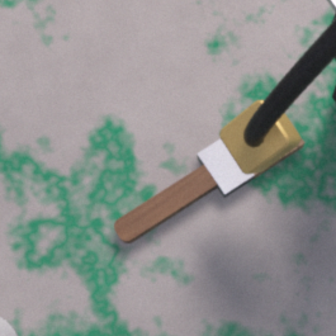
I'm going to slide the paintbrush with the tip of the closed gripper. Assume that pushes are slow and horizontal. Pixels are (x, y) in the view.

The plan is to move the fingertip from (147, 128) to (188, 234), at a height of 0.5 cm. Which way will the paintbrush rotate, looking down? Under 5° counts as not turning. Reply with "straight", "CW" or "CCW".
CCW
